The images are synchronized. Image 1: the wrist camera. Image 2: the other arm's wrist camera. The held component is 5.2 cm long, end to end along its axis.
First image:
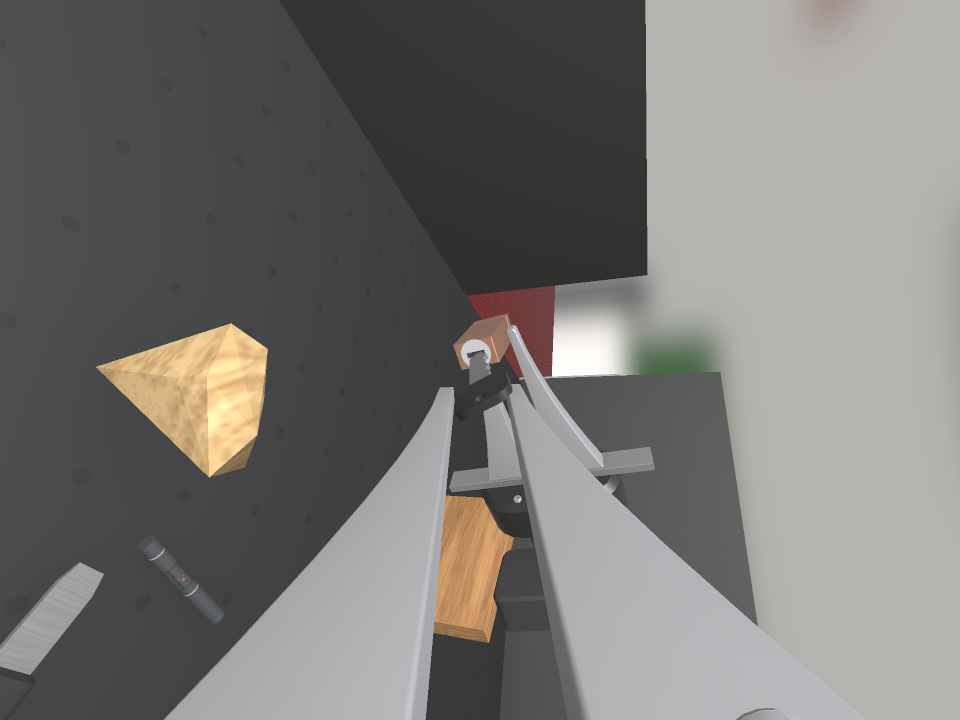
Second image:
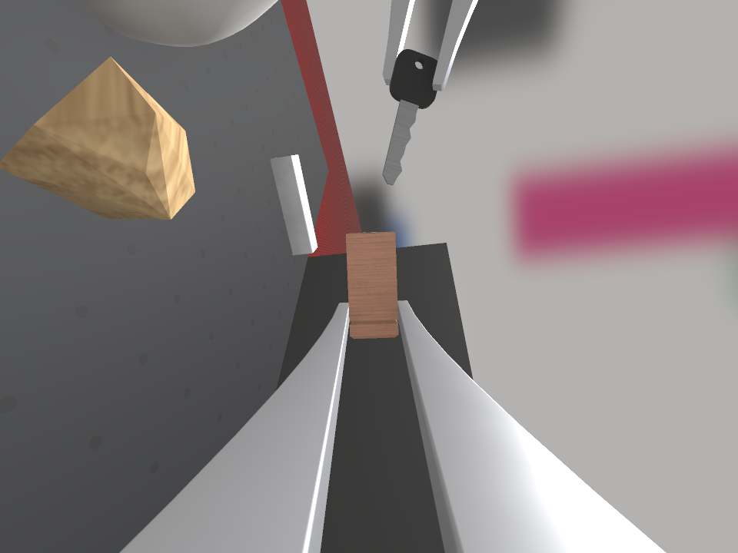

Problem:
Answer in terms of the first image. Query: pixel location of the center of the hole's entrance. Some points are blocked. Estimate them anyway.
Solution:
(475, 354)
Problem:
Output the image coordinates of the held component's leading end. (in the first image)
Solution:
(479, 354)
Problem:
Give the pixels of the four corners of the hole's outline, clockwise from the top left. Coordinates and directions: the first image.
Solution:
(466, 353), (483, 349), (485, 354), (468, 358)
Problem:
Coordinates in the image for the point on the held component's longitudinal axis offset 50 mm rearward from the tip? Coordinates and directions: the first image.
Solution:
(482, 404)
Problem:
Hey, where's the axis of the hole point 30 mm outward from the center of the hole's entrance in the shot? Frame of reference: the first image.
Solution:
(456, 380)
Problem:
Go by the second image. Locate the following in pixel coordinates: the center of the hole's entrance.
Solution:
(370, 233)
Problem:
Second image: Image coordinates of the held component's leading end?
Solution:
(390, 184)
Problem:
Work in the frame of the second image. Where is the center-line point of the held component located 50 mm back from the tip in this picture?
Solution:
(420, 59)
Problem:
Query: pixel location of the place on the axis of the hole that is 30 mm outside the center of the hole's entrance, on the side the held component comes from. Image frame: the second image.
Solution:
(367, 156)
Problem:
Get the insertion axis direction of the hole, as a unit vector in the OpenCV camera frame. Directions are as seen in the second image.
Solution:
[0.04, 1.00, 0.07]
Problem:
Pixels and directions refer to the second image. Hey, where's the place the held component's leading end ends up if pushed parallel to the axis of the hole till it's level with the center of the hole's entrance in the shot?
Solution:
(391, 233)
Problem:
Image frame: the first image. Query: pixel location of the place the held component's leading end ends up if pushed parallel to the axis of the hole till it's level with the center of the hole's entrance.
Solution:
(490, 339)
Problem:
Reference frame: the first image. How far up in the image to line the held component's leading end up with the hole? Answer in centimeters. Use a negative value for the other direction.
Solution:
-0.8
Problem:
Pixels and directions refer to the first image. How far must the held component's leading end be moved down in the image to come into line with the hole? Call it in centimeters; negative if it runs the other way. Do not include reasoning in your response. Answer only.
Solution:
0.8
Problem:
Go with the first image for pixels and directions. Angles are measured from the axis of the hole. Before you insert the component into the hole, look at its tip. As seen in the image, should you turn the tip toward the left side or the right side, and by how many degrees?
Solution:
The right side, 15 degrees
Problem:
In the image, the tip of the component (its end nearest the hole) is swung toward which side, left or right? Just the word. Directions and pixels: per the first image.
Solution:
left
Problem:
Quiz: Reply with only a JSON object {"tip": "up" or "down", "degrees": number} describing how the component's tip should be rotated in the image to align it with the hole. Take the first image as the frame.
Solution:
{"tip": "up", "degrees": 4}
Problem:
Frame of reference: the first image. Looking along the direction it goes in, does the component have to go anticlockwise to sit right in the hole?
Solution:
No
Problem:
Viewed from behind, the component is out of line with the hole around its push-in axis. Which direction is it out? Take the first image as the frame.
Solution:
Counterclockwise
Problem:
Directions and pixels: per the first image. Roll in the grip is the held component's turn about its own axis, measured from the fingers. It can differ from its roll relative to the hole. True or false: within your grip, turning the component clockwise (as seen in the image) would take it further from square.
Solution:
False
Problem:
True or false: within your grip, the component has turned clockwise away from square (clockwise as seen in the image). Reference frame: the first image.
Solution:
False
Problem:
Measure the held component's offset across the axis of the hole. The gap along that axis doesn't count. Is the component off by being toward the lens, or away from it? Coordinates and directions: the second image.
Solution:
Away from the lens, 6 mm.
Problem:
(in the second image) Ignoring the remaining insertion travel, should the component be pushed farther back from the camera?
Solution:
No.
